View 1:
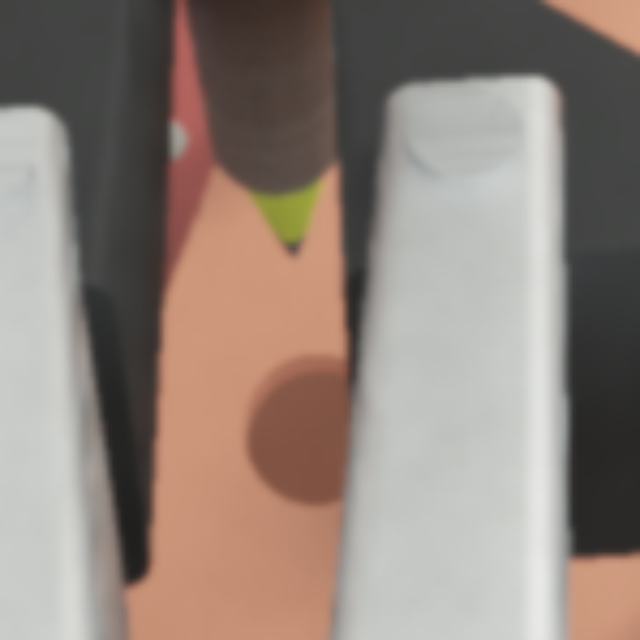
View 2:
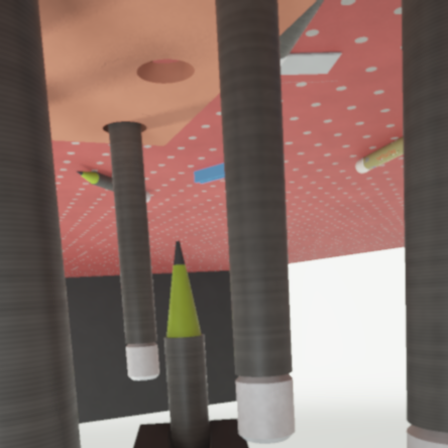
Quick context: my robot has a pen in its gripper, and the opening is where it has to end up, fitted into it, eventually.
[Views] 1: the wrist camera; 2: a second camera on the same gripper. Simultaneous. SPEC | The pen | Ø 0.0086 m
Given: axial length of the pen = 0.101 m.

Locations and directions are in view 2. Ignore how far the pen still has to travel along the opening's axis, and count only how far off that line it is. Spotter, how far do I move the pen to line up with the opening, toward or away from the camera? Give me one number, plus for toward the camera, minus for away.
+1.4 mm
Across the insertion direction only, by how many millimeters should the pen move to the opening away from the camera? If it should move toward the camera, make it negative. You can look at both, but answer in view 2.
-1.4 mm
